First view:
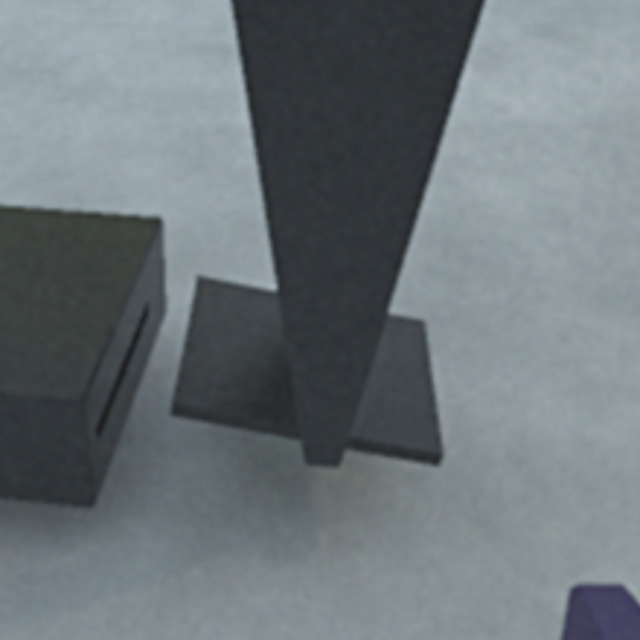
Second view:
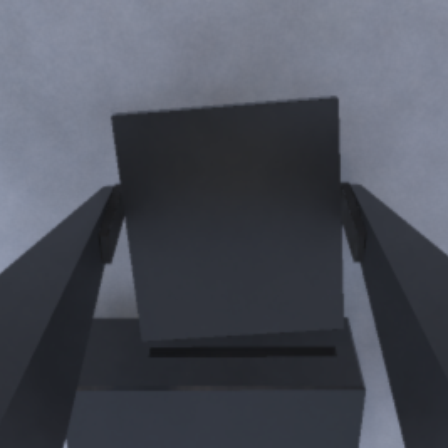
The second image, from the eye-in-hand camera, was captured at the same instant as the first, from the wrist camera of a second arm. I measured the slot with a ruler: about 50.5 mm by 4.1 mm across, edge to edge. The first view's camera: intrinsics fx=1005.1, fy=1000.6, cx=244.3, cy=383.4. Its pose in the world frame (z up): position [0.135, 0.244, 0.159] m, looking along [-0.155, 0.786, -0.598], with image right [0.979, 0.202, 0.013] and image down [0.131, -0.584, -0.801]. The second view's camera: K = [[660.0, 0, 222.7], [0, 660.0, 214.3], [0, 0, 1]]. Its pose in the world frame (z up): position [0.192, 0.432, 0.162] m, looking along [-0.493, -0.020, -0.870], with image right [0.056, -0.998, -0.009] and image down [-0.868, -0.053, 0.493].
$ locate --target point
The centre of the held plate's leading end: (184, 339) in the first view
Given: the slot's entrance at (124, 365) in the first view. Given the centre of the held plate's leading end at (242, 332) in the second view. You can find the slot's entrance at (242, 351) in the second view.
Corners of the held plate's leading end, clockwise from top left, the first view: (197, 274), (194, 287), (169, 415), (171, 402)
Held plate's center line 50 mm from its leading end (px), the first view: (403, 382)
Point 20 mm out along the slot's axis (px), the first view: (211, 373)
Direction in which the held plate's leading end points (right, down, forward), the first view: [-0.98, -0.19, -0.06]
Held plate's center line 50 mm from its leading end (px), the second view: (226, 134)
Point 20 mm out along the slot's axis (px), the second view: (242, 291)
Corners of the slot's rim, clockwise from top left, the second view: (150, 347), (335, 346), (337, 356), (148, 357)
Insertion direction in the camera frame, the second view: [0.01, 0.87, 0.49]
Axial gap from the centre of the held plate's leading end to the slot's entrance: 13.9 mm
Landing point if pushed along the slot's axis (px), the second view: (242, 374)
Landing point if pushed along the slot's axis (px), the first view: (122, 334)
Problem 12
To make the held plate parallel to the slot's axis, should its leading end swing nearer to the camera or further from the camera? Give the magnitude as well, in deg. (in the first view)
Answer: Further, 9 deg
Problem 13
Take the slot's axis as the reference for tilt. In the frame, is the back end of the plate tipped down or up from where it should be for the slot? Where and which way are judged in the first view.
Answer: down
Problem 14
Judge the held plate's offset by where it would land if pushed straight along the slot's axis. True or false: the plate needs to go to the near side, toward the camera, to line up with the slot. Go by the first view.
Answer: False
